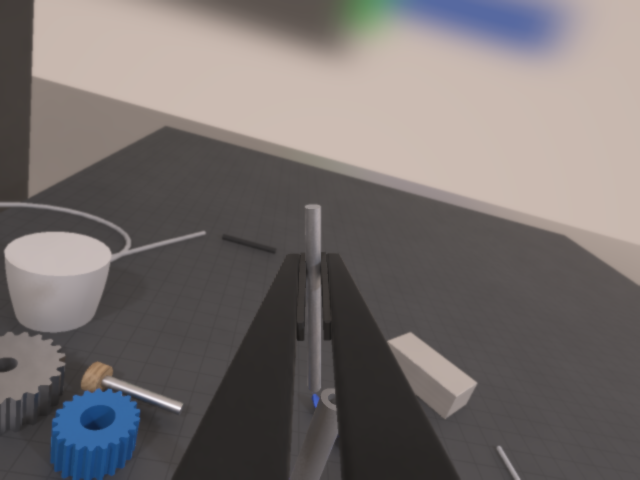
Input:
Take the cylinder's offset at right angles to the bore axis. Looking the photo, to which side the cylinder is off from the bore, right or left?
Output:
Left
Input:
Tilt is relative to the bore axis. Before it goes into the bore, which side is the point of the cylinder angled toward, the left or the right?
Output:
It's angled toward the right.
